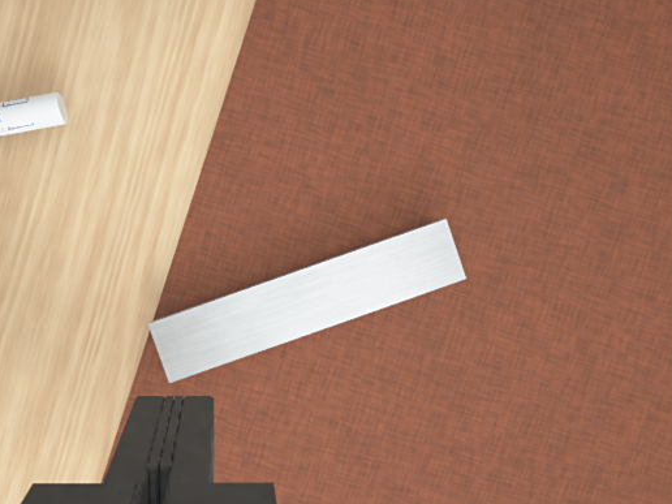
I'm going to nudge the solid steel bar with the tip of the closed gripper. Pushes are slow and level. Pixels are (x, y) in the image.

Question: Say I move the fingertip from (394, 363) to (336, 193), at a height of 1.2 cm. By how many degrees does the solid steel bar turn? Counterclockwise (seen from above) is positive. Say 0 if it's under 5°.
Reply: 45

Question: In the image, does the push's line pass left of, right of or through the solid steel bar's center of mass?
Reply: Right of it

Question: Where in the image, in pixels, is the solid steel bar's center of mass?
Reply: (305, 300)
